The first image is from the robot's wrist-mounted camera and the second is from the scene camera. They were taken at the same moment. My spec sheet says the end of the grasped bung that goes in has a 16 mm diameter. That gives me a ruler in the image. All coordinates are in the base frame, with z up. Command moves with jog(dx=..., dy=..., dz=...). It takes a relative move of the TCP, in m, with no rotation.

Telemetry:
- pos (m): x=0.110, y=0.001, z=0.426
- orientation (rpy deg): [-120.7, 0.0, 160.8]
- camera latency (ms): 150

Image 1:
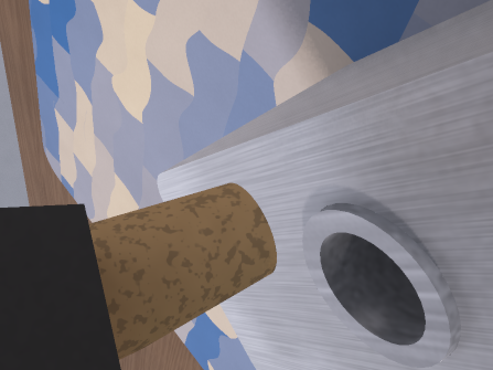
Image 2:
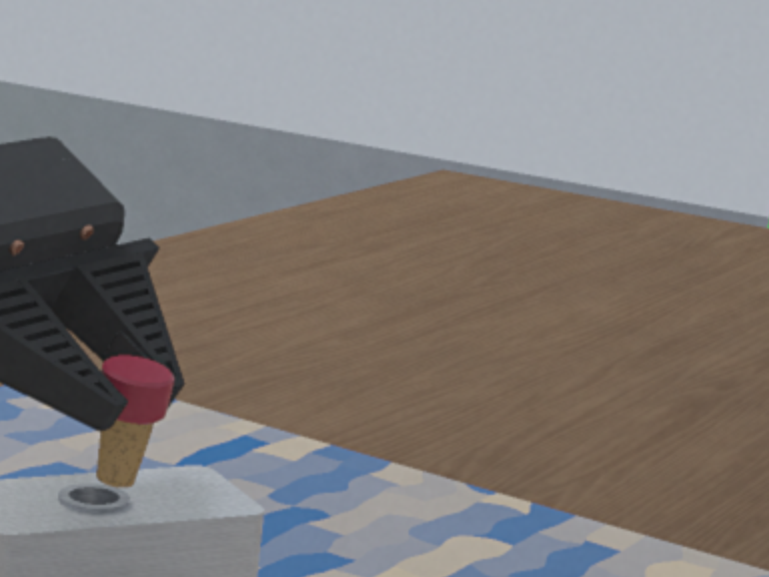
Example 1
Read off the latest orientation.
[-120.7, 0.0, 160.8]
